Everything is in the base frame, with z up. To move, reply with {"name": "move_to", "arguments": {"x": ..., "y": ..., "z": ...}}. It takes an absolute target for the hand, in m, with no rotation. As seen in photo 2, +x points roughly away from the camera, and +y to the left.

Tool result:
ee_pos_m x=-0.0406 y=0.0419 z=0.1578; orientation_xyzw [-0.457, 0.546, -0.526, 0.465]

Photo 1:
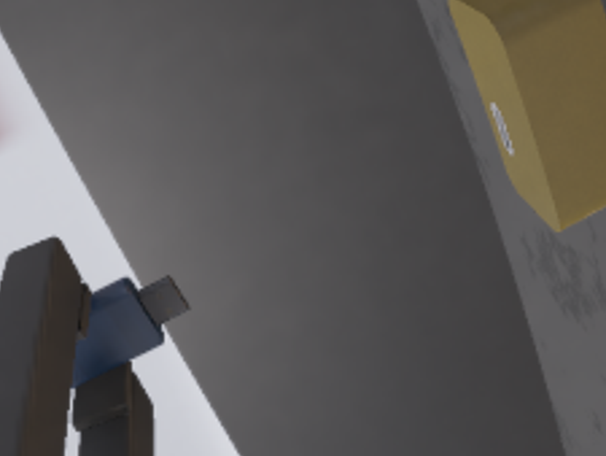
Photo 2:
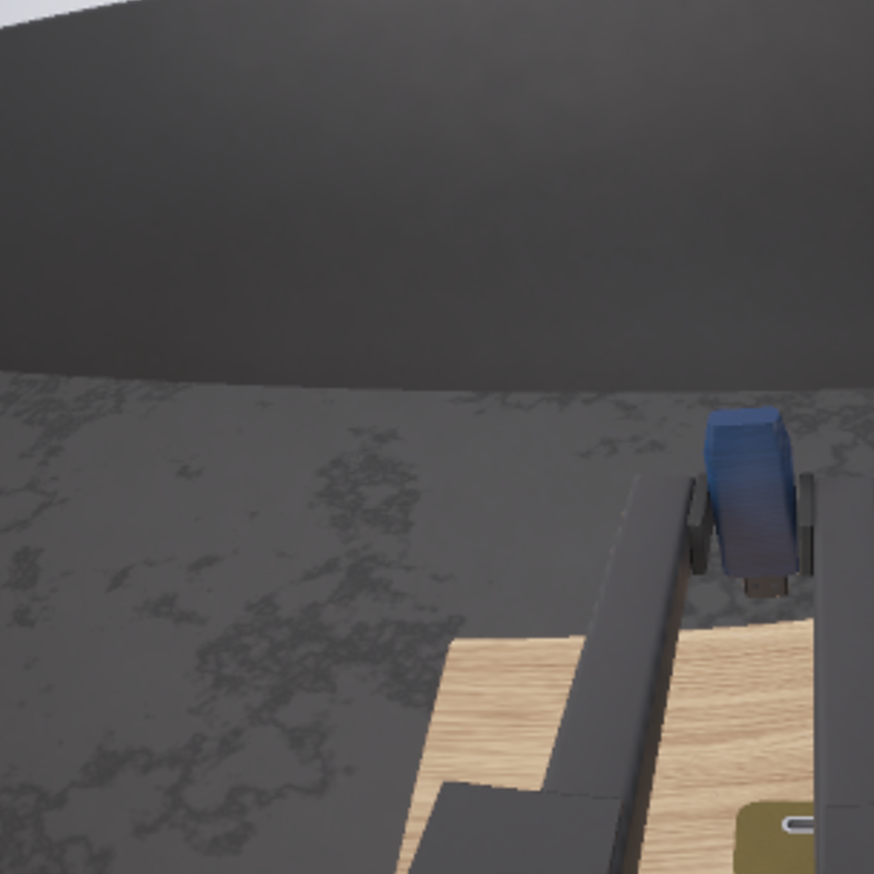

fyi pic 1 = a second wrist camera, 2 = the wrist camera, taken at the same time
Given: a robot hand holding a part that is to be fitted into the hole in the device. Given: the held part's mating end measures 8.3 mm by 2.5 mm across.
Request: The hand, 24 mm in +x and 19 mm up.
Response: {"name": "move_to", "arguments": {"x": -0.0166, "y": 0.0419, "z": 0.1768}}

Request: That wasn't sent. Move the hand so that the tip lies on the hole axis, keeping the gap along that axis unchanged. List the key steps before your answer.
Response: Now at x=-0.0406 y=0.0419 z=0.1578
Move by x=-0.0065 y=-0.0043 z=0.0000
x: -0.0406 - 0.0065 = -0.0471
y: 0.0419 - 0.0043 = 0.0376
z: 0.1578 + 0.0000 = 0.1578
=> {"name": "move_to", "arguments": {"x": -0.0471, "y": 0.0376, "z": 0.1578}}
